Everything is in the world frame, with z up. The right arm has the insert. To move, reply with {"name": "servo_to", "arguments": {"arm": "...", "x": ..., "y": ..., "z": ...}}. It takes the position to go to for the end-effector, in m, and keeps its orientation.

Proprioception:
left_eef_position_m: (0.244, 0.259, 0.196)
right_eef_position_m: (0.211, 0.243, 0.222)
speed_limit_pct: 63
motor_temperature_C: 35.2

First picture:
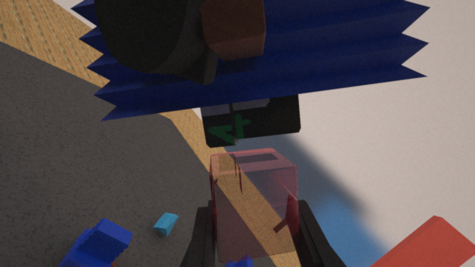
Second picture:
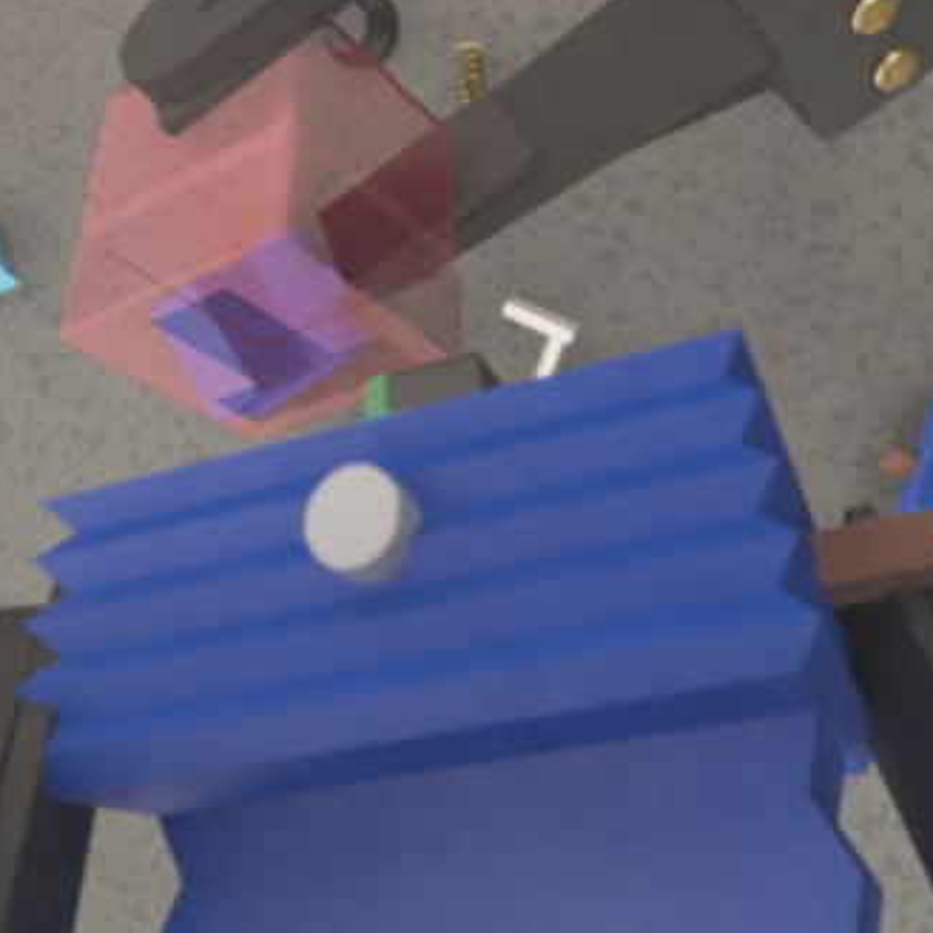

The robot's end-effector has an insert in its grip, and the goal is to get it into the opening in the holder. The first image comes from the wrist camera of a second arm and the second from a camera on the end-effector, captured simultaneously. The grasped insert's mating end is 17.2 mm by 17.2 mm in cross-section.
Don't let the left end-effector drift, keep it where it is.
{"name": "servo_to", "arguments": {"arm": "left", "x": 0.244, "y": 0.259, "z": 0.196}}
